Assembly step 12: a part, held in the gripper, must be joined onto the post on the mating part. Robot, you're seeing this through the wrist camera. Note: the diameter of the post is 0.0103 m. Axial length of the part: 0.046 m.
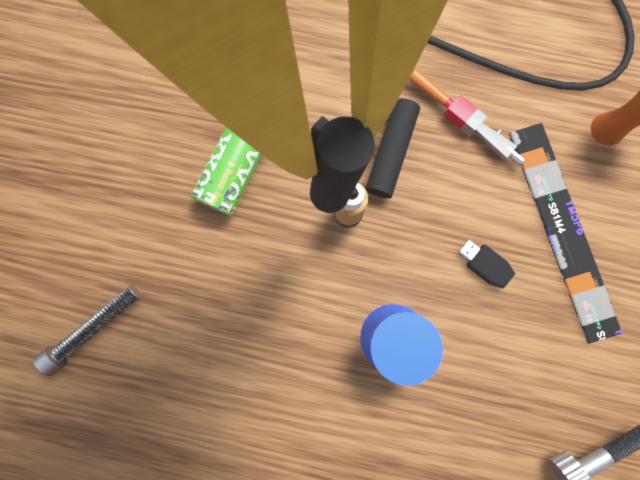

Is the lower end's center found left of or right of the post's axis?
left
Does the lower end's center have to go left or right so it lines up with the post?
right
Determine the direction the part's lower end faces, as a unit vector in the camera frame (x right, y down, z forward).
[-0.06, 0.15, 0.99]
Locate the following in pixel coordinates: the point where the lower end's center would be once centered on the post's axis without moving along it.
[355, 178]
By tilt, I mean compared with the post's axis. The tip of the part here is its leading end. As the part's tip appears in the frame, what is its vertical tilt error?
Tip tilted down
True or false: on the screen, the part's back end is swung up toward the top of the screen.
True
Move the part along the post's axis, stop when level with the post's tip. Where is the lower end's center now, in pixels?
[329, 203]
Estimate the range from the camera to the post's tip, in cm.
16.6 cm
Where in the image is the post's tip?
[353, 189]
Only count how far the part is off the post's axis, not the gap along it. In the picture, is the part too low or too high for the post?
It's too low in the picture.
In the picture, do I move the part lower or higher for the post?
Move it higher in the picture.
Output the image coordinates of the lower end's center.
[329, 193]
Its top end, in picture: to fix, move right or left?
left
